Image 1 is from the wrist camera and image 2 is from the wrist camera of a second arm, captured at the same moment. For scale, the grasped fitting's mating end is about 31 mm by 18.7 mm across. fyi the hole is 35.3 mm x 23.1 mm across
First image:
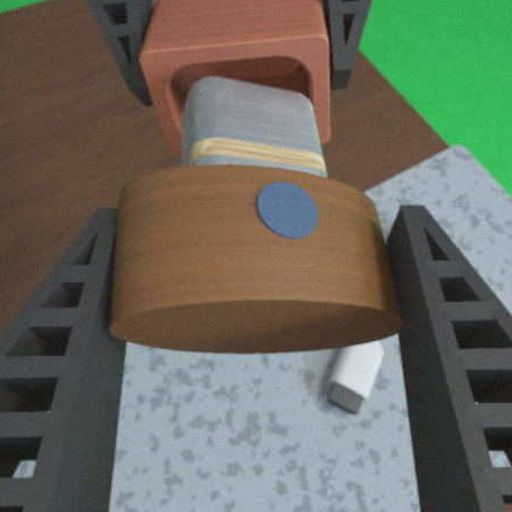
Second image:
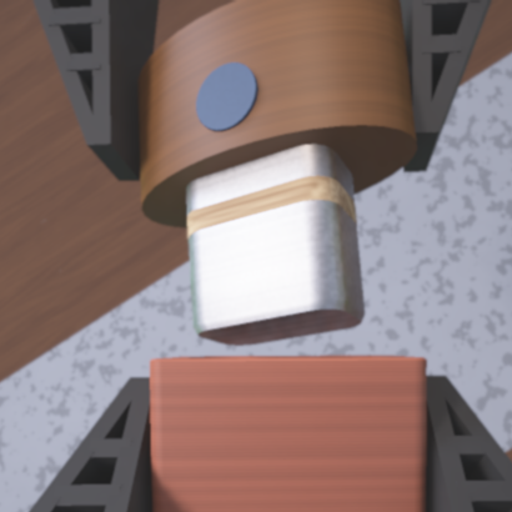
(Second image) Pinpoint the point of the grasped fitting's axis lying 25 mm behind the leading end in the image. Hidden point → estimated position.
[270, 204]

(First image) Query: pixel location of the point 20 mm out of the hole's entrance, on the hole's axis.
[239, 153]

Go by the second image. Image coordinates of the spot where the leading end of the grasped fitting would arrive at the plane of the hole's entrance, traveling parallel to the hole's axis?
[279, 357]

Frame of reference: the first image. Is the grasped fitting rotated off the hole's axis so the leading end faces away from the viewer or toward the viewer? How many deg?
10° toward

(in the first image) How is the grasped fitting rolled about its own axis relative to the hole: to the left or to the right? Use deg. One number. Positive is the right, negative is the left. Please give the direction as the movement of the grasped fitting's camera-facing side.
25

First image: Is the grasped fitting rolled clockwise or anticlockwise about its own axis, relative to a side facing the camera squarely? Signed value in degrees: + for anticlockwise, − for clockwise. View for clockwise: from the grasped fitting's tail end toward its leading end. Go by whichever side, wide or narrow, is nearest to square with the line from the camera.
-22

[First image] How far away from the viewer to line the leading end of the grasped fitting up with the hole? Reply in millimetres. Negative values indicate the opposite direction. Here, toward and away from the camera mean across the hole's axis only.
1.5

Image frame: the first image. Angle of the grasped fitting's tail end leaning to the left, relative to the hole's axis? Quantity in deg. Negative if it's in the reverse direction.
-5

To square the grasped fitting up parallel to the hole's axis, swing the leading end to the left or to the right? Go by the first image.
right

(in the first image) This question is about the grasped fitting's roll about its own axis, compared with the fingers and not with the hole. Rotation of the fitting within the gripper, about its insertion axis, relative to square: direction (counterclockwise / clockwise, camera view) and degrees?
clockwise, 20°

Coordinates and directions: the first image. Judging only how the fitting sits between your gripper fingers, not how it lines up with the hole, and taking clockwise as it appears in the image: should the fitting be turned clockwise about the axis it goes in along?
No

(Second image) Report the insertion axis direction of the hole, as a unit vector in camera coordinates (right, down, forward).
[0.01, 1.00, 0.05]

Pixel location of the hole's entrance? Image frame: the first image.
[241, 102]

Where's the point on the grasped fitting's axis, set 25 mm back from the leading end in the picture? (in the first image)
[255, 192]

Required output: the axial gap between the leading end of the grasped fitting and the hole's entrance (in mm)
5.2

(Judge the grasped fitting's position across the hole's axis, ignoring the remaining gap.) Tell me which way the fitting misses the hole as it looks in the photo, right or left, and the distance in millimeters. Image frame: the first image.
Right, 1.5 millimeters

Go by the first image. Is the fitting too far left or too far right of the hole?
right

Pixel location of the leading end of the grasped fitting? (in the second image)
[279, 329]

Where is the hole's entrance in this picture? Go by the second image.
[288, 356]

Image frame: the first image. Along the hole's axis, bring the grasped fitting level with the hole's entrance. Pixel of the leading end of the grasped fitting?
[247, 97]

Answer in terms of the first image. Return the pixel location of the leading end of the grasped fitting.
[246, 110]

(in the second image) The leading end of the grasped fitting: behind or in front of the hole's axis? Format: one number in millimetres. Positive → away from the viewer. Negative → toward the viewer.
-1.3

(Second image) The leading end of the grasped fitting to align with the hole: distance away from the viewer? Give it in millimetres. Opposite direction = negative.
1.3
